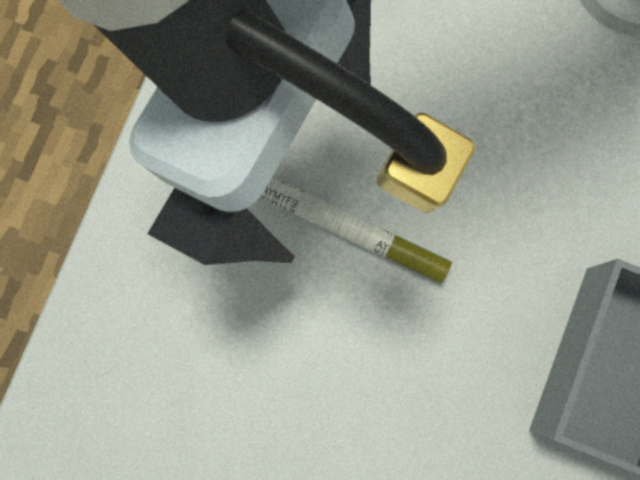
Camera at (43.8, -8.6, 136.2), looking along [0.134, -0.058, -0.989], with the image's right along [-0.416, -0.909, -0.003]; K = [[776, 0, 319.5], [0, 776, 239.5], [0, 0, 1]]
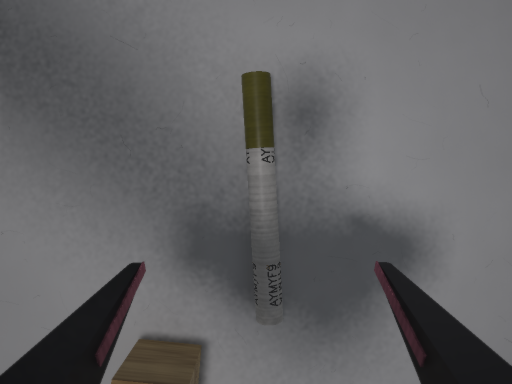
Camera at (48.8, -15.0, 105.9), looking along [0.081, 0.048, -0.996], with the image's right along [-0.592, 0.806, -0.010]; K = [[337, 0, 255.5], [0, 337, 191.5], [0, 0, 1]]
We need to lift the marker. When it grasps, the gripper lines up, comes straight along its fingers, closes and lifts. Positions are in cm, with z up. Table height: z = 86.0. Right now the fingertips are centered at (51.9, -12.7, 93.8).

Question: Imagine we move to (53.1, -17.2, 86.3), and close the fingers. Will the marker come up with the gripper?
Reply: No.
